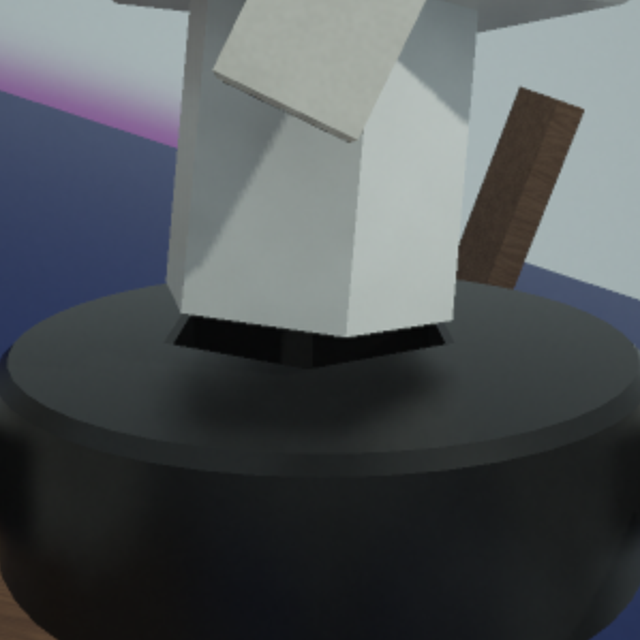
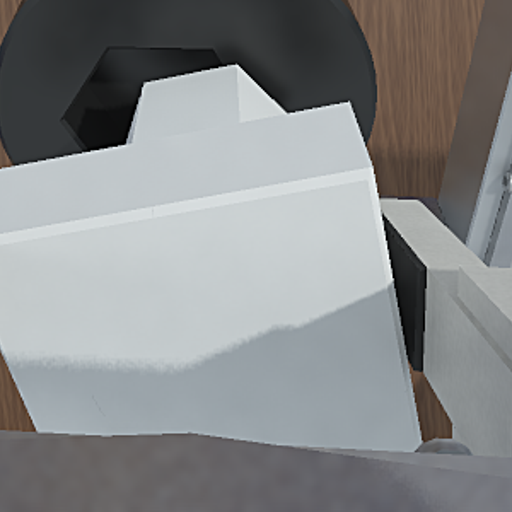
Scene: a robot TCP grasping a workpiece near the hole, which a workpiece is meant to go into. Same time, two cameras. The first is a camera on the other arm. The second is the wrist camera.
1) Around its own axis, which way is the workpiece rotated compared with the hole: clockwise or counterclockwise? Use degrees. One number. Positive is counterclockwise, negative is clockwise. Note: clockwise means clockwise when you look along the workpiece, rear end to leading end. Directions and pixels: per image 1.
+15
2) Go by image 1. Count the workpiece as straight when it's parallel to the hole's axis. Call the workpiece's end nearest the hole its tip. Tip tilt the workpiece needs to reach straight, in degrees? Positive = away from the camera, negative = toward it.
+2°
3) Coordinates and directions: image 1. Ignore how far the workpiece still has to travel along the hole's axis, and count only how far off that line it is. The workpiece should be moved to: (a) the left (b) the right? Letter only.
b
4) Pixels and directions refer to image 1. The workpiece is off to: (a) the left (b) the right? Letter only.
a
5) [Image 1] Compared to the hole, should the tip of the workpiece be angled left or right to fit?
Right.
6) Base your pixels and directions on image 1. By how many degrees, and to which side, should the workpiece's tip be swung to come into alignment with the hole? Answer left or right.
5 degrees, right
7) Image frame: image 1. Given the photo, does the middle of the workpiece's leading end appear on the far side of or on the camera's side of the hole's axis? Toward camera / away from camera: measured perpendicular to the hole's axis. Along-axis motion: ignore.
Camera's side
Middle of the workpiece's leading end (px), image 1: (302, 299)
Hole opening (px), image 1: (310, 321)
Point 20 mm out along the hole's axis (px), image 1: (310, 187)
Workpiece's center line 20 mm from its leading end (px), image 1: (315, 153)
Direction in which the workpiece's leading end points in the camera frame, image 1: [-0.09, 1.00, 0.00]
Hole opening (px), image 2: (159, 122)
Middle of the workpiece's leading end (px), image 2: (208, 142)
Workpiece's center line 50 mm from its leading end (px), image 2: (205, 321)
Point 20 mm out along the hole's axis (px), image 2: (156, 182)
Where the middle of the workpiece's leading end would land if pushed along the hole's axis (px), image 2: (208, 126)
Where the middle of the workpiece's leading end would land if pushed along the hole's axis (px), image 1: (302, 342)
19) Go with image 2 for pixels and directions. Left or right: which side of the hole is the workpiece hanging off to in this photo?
right
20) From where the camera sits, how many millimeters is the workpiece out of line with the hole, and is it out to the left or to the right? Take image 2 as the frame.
11.1 mm, to the right
